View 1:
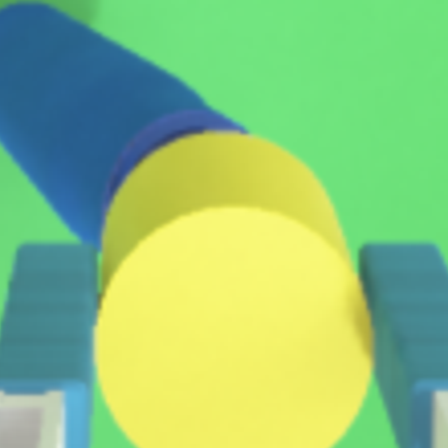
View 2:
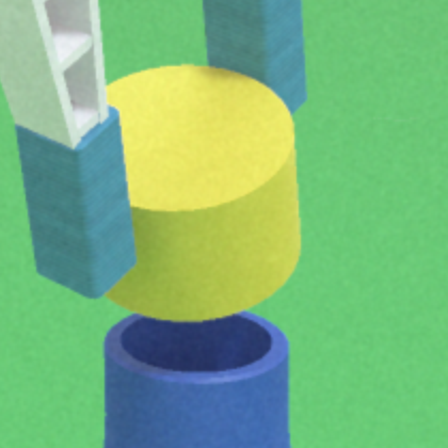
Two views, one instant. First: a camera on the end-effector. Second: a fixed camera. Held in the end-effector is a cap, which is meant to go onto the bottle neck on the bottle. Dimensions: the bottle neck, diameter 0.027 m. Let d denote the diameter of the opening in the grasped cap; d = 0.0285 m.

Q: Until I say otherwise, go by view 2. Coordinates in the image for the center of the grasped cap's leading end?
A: (190, 246)

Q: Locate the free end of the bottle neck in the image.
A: (195, 339)

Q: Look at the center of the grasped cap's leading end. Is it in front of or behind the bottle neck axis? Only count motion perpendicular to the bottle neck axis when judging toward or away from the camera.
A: In front

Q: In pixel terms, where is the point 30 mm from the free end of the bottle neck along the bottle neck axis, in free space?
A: (194, 148)

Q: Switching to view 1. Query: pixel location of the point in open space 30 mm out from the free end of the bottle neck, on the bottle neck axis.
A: (280, 283)

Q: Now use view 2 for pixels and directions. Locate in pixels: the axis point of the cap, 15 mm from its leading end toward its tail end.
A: (182, 167)

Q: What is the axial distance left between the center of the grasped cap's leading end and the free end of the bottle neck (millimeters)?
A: 16

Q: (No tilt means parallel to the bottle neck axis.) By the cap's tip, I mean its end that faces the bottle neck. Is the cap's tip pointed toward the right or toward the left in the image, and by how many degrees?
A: Toward the right, 4°

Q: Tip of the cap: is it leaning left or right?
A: Right.

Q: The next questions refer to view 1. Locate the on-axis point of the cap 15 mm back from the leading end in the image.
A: (230, 316)

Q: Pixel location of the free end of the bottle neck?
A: (192, 208)

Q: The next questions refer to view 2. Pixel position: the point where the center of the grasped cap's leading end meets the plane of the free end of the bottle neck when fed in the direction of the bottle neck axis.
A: (191, 345)

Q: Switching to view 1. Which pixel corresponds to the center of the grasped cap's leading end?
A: (221, 250)

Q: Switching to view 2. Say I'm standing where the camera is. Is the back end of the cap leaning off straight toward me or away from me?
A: Toward

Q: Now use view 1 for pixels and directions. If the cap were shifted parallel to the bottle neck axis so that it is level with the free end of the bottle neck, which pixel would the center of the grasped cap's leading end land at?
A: (180, 214)

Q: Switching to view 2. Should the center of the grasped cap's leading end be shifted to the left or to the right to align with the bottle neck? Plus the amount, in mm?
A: 1 mm right

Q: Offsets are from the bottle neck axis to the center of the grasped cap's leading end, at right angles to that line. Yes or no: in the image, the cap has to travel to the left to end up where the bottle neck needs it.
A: No

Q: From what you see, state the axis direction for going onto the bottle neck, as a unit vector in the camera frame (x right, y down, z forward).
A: [0.06, 0.96, 0.28]

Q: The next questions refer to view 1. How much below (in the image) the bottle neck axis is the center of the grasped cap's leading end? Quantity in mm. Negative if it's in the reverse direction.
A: +1

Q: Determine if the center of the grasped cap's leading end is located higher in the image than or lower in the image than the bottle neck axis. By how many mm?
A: 1 mm lower
